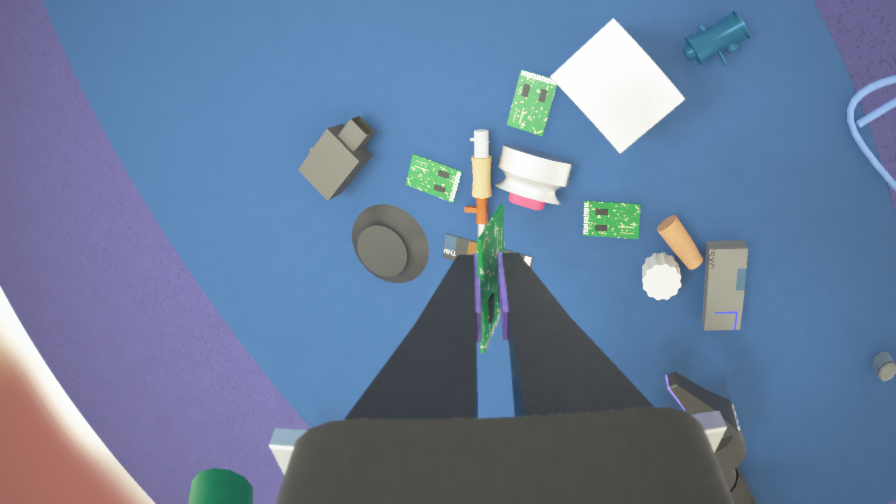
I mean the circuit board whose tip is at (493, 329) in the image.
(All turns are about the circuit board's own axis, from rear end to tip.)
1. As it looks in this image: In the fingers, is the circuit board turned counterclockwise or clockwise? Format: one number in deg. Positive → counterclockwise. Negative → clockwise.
-18

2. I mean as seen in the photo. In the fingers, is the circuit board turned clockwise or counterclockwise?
clockwise

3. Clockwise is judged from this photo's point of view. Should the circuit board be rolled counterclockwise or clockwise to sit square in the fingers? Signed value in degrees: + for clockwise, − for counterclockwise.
-18

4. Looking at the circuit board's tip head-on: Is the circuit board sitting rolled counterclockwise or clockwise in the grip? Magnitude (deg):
counterclockwise, 18°
